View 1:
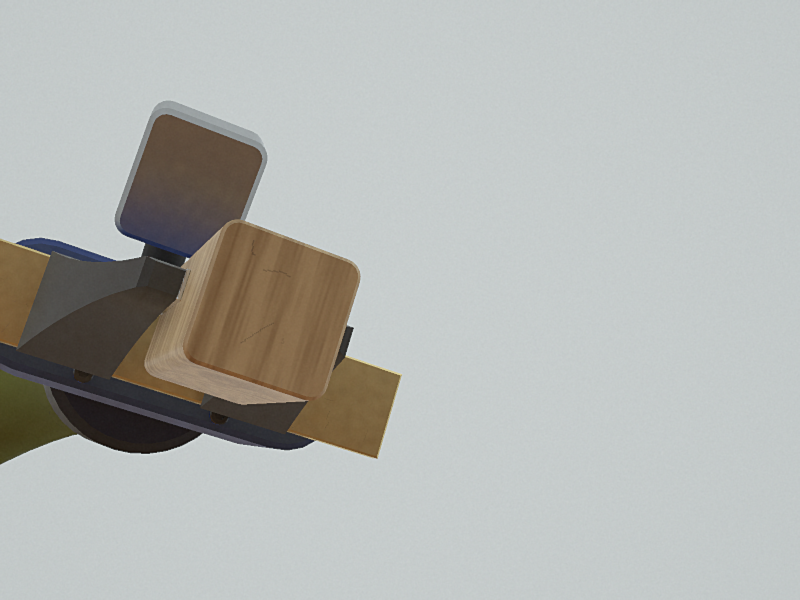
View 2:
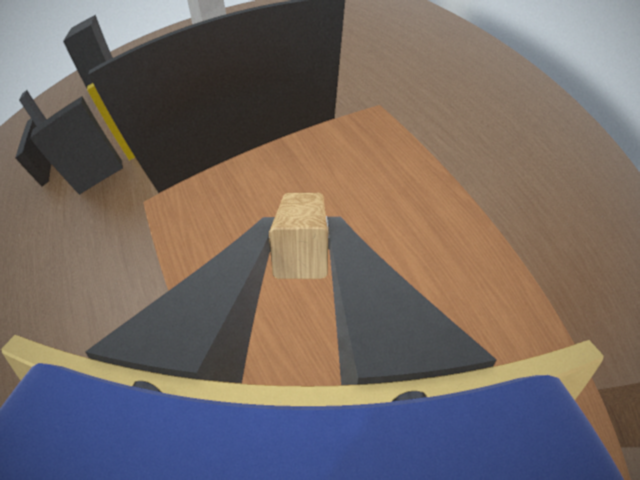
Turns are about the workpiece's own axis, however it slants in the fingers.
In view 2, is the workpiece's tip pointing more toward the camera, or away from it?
Away
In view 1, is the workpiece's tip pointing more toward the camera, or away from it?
Toward
